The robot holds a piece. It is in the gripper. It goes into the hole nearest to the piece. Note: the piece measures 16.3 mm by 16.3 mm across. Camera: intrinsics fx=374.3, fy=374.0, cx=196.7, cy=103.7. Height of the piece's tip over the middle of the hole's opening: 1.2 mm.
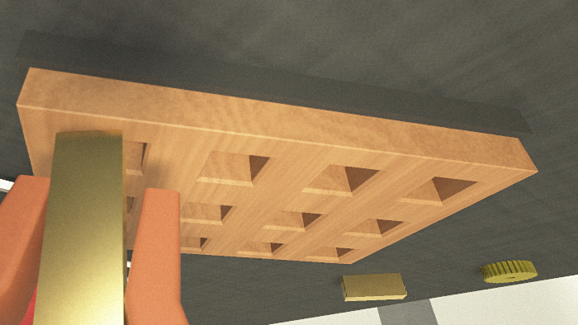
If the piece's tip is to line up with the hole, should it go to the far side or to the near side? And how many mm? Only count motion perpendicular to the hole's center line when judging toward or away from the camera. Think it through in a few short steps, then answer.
Tip at (93, 145), hole at (113, 157)
Gap along the axis ≈ 1.2 mm
Pushed straight in, it lands at (94, 142)
Its miss has a component of 12.3 px to the near side
Scale that way ≈ 1.79 px/mm
Offset = 12.3 / 1.79 = 6.9 mm
So: 6.9 mm to the far side
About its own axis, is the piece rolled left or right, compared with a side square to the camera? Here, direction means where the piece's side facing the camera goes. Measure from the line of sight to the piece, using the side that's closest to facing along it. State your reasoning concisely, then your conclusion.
Across its tip, its midline runs from (64, 147) to (122, 144)
Square to the camera, that would run from (64, 145) to (122, 146)
So it's rolled about 8° left
So: Left
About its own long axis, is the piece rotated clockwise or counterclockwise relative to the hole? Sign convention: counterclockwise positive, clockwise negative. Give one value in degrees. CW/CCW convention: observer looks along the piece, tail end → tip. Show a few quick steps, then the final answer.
Across its tip, its midline runs from (64, 147) to (122, 144)
Matched to the hole, that would run from (64, 145) to (122, 146)
So it's rolled about 8° counterclockwise
So: 8
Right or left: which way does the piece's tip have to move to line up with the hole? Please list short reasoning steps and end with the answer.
Tip at (93, 145), hole at (113, 157)
Gap along the axis ≈ 1.2 mm
Pushed straight in, it lands at (94, 142)
Its miss has a component of 20.7 px left
Scale that way ≈ 3.65 px/mm
Offset = 20.7 / 3.65 = 5.7 mm
So: Right
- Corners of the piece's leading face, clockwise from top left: (58, 132), (120, 129), (124, 157), (69, 160)
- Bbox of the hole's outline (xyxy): [81, 137, 147, 173]
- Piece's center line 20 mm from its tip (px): (90, 218)
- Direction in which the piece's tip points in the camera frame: [-0.12, -0.80, 0.58]
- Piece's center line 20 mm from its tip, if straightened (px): (79, 218)
